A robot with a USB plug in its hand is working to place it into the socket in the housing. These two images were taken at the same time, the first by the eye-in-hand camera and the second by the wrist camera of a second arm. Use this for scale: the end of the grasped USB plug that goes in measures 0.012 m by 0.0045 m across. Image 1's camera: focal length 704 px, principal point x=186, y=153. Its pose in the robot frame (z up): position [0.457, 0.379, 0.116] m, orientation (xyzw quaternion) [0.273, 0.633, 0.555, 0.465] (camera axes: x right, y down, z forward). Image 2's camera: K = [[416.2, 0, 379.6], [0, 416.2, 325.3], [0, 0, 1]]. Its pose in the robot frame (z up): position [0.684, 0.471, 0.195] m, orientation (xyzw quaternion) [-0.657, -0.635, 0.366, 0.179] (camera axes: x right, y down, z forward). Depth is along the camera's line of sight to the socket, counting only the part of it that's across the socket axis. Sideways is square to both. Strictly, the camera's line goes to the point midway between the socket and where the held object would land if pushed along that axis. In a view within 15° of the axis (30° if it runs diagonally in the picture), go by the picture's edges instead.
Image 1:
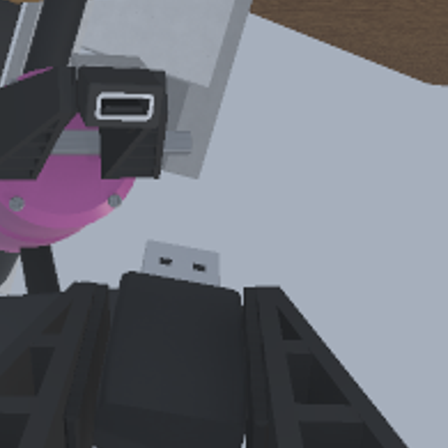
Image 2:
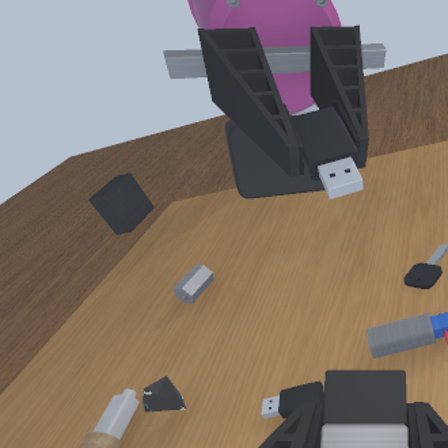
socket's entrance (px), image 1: x=125, y=106
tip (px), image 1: x=180, y=256
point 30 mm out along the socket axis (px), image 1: x=160, y=160
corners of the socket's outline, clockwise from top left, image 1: x=101, y=97, x=150, y=98, x=147, y=116, x=99, y=115
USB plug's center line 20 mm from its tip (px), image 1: x=175, y=335
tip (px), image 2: x=346, y=189
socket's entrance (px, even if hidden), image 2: x=366, y=378
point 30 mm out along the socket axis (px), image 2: x=368, y=280
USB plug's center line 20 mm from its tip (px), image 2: x=328, y=151
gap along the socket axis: 67 mm
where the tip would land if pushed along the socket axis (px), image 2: x=335, y=379
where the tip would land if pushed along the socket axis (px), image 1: x=94, y=105

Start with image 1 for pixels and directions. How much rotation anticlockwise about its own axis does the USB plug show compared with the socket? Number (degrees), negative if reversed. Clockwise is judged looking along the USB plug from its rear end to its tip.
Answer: -2

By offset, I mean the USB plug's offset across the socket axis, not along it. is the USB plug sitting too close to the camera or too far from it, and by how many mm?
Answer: too close to the camera, 5 mm

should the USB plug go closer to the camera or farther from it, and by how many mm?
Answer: farther from the camera, 5 mm

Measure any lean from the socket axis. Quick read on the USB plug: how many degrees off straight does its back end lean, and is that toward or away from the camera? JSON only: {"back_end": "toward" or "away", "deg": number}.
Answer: {"back_end": "toward", "deg": 12}

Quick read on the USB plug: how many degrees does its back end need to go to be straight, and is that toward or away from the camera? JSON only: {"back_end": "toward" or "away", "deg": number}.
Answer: {"back_end": "away", "deg": 12}

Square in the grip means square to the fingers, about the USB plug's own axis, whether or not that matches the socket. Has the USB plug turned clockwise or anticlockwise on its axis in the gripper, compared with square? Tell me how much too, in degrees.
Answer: 11° clockwise

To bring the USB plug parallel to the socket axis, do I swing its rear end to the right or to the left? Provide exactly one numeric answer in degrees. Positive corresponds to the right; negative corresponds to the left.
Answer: 17

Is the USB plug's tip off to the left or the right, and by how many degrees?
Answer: The right, 17°
